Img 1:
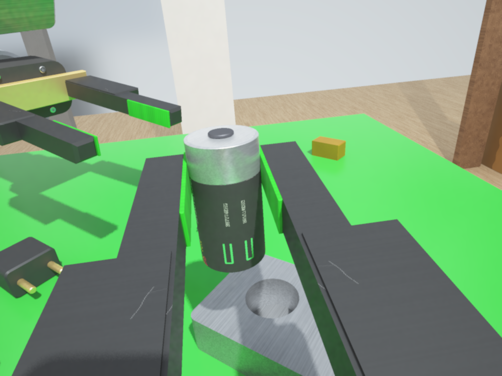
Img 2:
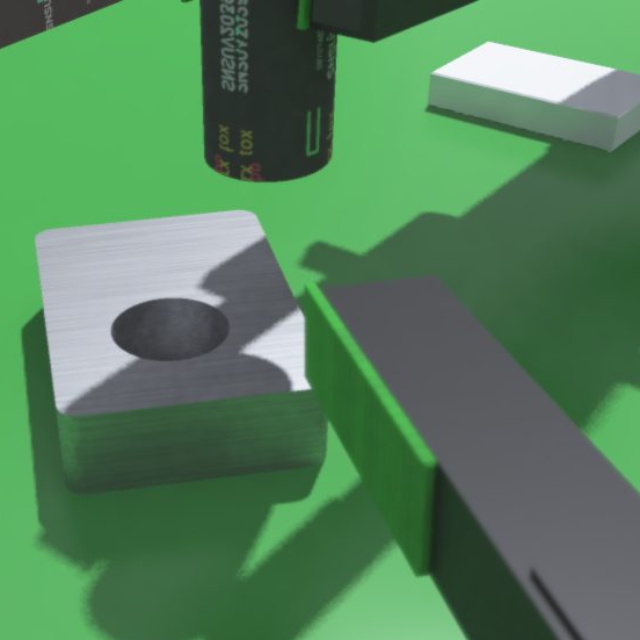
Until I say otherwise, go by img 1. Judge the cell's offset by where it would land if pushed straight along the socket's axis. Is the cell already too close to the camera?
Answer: Yes
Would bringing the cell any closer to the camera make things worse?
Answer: Yes
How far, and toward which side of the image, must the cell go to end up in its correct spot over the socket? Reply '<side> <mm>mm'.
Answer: right 16mm
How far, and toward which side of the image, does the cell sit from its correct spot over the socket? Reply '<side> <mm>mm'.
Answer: left 16mm
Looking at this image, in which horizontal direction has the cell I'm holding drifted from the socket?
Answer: To the left.
